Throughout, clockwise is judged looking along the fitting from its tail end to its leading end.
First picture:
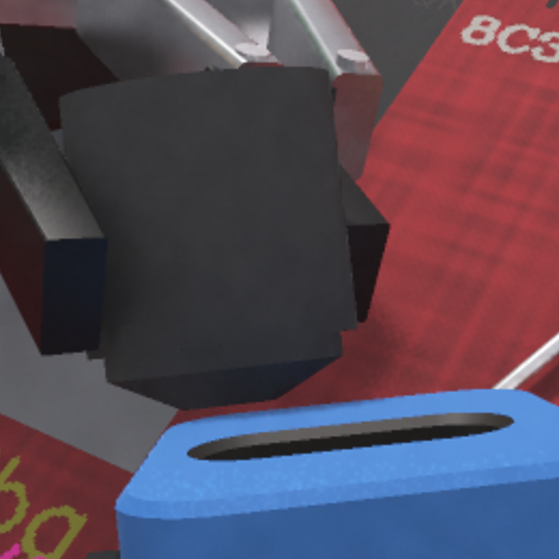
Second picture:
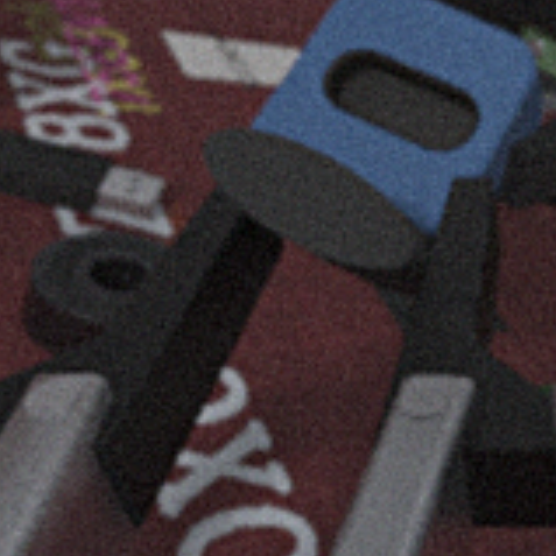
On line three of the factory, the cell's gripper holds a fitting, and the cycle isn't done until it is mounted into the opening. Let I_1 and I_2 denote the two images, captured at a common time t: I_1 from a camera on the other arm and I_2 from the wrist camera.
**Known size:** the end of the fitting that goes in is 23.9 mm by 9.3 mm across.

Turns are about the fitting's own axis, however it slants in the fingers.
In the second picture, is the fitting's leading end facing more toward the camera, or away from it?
Away
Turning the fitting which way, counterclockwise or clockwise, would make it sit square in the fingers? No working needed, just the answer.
Counterclockwise
